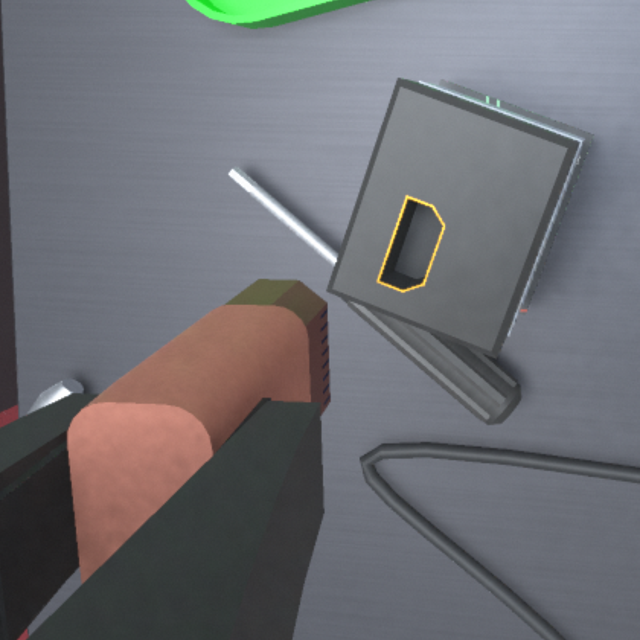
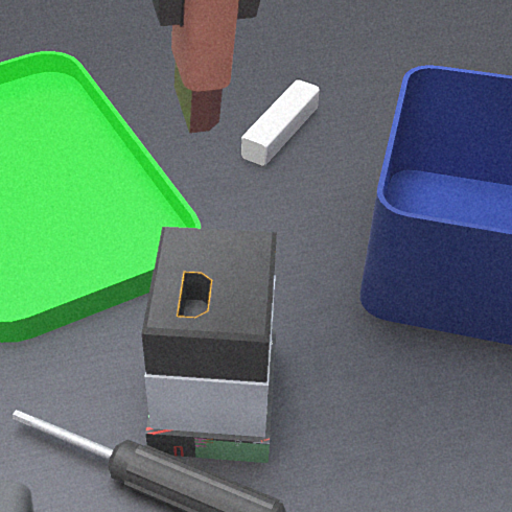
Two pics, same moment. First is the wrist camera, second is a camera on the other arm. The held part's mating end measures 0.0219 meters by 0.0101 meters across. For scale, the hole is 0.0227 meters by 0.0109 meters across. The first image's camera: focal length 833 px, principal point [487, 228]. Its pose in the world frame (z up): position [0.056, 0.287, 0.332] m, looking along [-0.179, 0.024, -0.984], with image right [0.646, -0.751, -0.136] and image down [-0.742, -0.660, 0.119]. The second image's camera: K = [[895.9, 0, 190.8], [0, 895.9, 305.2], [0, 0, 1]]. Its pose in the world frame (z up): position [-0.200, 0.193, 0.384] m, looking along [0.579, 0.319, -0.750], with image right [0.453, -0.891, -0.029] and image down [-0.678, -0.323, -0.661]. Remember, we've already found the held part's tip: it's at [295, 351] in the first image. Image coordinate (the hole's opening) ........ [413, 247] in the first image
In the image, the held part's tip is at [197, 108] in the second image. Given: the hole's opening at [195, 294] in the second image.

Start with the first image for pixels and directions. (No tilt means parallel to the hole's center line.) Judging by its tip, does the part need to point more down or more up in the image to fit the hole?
down

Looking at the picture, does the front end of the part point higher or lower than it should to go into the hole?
higher

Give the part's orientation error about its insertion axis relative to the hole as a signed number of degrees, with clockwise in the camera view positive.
-19°

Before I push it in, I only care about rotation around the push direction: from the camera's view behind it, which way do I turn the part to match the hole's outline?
Clockwise

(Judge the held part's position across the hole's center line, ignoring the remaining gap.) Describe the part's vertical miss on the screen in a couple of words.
Too far down

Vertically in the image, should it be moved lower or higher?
Higher

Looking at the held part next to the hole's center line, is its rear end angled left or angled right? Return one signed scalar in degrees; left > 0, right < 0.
-3
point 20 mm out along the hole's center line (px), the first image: [393, 259]
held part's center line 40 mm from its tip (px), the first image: [177, 486]
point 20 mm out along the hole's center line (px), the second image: [193, 258]
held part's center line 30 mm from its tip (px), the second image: [203, 24]
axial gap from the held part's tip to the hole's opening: 88.0 mm
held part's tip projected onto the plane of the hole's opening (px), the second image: [203, 298]
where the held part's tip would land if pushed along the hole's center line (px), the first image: [422, 258]
